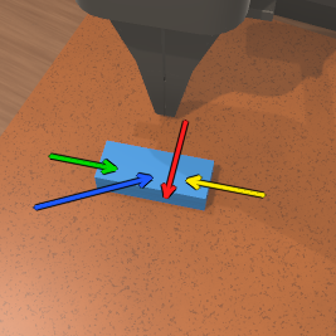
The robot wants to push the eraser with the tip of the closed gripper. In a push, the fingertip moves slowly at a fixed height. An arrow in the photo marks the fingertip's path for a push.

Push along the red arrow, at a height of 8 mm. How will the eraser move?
It slides, and turns clockwise by about 35° (seen from above).
